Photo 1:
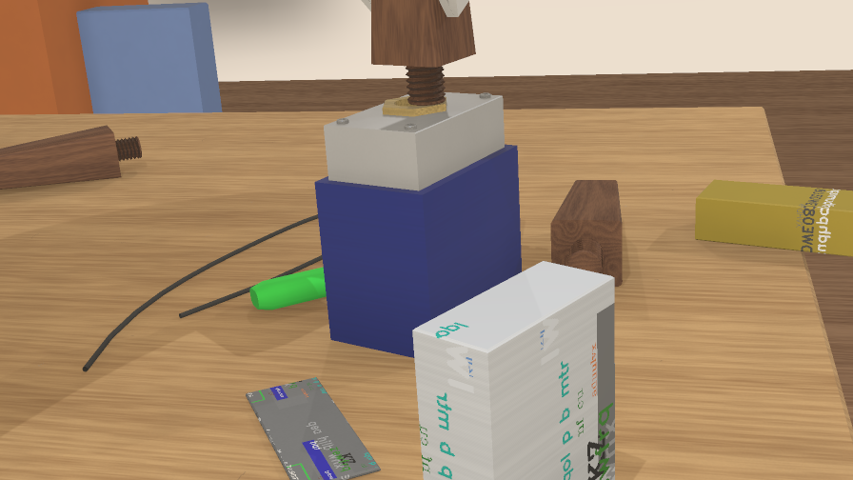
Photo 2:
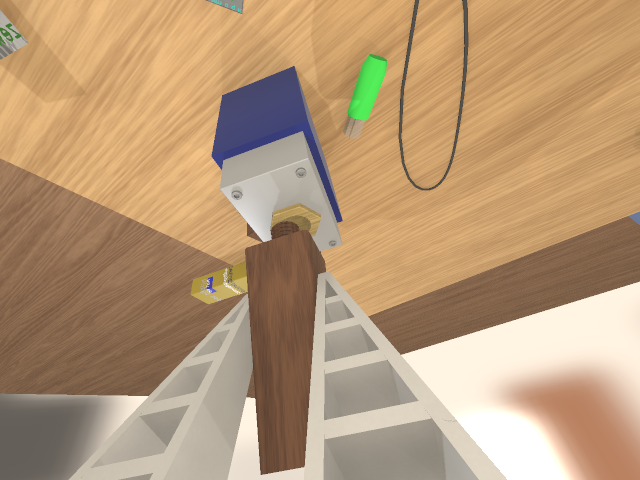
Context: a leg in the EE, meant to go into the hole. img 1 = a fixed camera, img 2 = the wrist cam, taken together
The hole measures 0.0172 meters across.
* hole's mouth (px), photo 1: (414, 101)
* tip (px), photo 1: (426, 101)
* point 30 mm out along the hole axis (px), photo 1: (409, 28)
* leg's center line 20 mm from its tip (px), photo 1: (423, 52)
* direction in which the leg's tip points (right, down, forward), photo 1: [0.06, 0.94, 0.33]
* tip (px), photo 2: (285, 230)
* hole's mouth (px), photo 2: (295, 226)
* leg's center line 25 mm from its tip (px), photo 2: (288, 268)
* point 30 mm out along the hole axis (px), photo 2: (301, 273)
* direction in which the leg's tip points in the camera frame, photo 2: [-0.15, -0.78, 0.61]
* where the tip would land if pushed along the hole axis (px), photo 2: (285, 229)
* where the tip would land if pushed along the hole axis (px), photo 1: (426, 102)

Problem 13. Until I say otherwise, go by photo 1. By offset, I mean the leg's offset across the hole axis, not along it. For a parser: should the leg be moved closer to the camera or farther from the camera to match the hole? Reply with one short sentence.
It should be moved farther from the camera.

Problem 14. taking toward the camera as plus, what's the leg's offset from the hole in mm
+3 mm

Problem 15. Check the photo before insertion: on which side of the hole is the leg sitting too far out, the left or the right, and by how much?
The right, 5 mm

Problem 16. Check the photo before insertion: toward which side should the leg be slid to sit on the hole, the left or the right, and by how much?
The left, 5 mm

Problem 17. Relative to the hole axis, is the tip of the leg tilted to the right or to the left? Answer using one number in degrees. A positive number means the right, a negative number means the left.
0

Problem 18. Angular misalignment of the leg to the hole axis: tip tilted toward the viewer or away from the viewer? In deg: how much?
0°
